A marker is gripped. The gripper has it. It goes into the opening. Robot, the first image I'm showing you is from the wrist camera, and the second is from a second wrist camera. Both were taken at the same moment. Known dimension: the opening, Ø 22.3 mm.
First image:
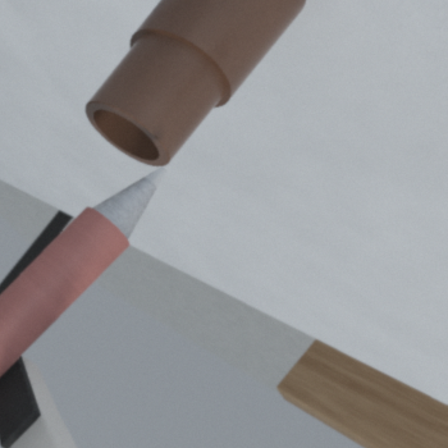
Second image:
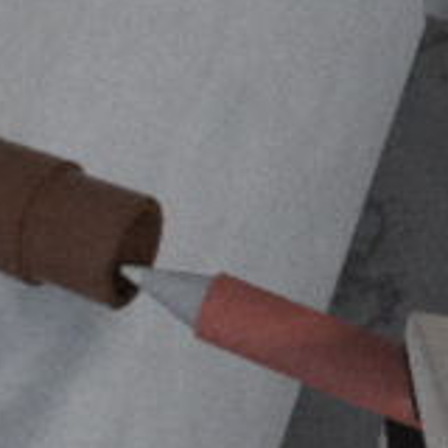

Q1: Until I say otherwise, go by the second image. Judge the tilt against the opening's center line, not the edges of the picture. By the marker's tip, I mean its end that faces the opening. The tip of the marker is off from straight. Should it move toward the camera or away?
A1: away
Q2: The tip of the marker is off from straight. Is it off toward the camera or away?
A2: toward
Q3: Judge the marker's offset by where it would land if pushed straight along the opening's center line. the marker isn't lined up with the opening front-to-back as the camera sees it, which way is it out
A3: forward, toward the camera
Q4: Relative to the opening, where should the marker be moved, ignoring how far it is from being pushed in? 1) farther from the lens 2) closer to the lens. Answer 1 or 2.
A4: 1
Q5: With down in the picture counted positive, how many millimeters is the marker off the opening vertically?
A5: 4.1 mm
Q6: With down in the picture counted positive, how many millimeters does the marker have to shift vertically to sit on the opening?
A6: -4.1 mm
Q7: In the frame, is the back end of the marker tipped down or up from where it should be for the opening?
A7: down
